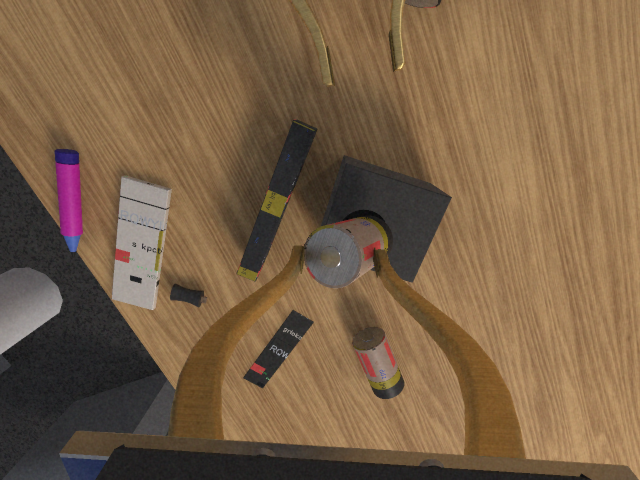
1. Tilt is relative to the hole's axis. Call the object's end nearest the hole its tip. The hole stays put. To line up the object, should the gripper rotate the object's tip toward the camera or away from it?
Rotate the tip 17° toward the camera.
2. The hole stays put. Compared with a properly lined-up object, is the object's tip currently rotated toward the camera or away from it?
The tip is rotated 17° away from the camera.
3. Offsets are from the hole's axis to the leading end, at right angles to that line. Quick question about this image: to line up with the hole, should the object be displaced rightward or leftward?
It should be displaced leftward.
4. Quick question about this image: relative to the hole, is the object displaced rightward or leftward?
It's displaced rightward.
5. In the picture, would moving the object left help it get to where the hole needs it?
Yes
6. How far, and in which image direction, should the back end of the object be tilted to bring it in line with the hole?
20° to the right
